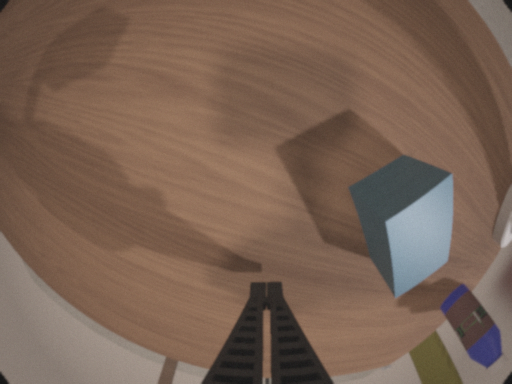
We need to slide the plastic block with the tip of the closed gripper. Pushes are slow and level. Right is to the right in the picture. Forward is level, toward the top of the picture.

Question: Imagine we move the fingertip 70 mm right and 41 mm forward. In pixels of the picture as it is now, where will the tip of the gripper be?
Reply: (396, 220)

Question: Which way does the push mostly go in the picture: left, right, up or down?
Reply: right

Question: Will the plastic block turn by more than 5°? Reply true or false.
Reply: false

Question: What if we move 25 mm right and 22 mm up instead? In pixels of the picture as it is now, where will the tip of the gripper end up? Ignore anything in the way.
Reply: (316, 314)

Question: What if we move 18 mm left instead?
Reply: (235, 284)
